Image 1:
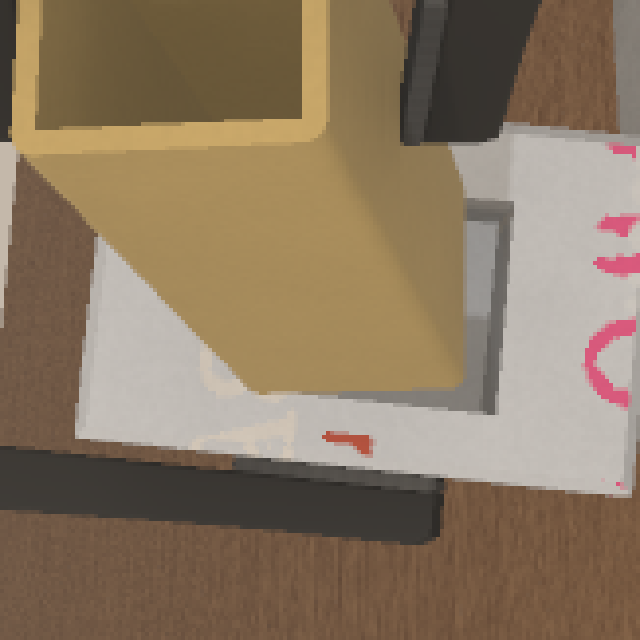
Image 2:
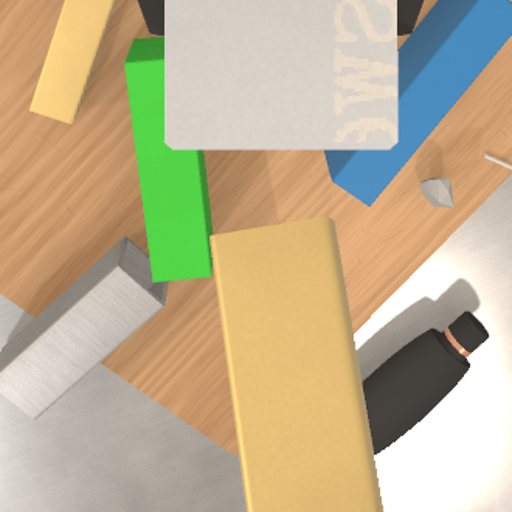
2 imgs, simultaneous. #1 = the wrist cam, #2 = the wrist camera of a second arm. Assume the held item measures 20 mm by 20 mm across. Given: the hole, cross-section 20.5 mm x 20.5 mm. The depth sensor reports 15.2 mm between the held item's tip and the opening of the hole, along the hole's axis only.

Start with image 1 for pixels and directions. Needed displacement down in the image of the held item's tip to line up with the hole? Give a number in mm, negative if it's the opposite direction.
0.2

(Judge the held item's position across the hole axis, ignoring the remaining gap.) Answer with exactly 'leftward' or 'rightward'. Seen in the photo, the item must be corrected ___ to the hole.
rightward

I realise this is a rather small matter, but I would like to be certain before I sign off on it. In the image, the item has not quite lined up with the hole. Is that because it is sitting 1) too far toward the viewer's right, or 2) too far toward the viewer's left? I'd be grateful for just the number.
2

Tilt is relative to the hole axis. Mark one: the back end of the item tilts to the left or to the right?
left

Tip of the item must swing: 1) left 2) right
1

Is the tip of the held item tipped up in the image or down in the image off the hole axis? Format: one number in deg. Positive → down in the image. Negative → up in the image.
10

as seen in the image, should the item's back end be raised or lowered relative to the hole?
it should be lowered.

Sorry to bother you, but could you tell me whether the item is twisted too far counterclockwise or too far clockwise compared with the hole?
Counterclockwise

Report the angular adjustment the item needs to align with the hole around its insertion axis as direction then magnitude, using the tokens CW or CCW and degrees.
CW 6
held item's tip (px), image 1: [354, 281]
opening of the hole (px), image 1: [399, 296]
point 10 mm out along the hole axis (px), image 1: [404, 288]
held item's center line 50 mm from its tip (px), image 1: [238, 100]
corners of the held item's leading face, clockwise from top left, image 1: [248, 180], [464, 170], [466, 388], [244, 394]
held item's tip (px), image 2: [274, 228]
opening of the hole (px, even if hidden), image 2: [276, 139]
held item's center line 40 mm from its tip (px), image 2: [312, 473]
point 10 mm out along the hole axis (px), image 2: [276, 194]
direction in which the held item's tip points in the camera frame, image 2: [-0.16, -0.96, 0.25]
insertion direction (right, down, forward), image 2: [0.00, -1.00, 0.04]
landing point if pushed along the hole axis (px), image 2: [274, 140]
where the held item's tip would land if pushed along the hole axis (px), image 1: [351, 294]
